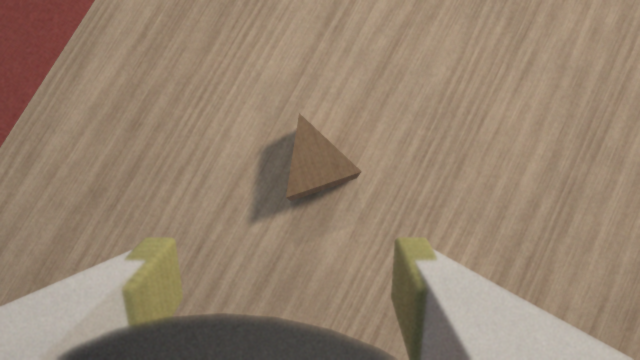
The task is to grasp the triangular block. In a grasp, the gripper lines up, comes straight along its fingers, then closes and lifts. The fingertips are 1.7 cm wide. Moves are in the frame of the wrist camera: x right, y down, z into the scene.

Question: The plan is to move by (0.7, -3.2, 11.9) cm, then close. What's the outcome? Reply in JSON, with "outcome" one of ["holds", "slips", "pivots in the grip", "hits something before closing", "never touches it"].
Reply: {"outcome": "holds"}
